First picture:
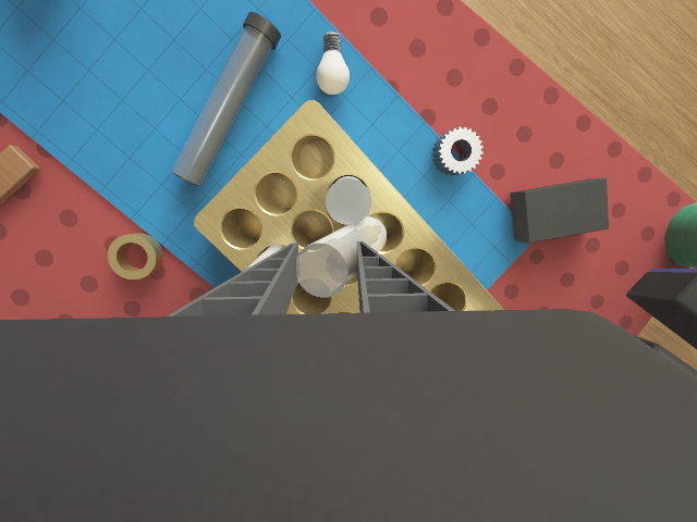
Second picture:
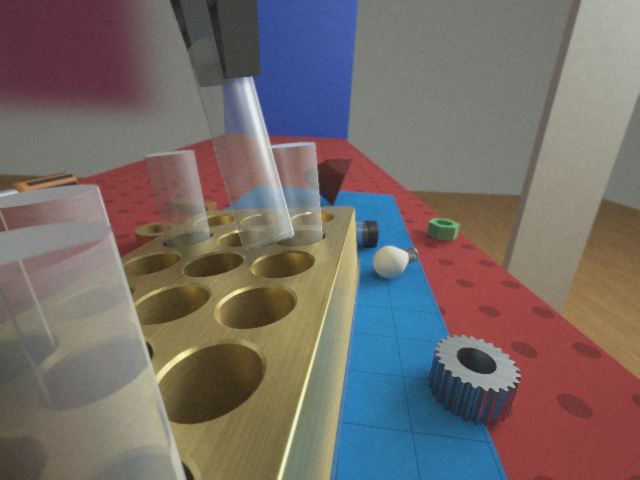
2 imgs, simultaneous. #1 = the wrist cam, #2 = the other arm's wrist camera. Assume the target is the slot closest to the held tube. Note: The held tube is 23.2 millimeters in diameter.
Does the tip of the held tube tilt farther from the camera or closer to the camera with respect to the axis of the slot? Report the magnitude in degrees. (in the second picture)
15° closer
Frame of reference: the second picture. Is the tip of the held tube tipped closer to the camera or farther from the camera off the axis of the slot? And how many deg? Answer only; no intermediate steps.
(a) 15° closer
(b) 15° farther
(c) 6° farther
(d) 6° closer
a
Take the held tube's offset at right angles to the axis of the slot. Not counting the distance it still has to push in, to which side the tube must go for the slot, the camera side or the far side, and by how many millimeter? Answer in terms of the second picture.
To the camera side, 8.2 mm.
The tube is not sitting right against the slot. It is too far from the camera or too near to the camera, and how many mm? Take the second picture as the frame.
Too far from the camera, by 8.2 mm.
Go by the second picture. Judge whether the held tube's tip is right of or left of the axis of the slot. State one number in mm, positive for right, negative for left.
-4.6
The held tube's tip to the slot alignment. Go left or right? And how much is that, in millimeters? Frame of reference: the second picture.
4.6 mm right
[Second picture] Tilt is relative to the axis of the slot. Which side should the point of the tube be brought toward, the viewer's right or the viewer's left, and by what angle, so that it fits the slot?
The viewer's left, 8°
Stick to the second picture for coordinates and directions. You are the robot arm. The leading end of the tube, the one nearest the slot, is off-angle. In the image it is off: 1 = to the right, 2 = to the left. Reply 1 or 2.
1
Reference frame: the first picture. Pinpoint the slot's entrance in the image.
(382, 232)
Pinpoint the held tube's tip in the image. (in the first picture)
(368, 235)
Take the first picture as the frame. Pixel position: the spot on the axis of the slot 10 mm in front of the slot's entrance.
(384, 235)
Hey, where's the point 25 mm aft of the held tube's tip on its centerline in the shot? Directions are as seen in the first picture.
(358, 242)
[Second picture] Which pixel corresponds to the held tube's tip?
(269, 242)
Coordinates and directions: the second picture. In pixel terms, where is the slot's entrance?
(282, 262)
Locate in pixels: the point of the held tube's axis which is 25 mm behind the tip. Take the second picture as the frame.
(254, 188)
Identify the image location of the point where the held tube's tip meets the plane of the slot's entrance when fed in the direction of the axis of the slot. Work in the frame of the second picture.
(271, 257)
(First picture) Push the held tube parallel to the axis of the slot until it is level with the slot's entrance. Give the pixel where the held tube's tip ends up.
(368, 233)
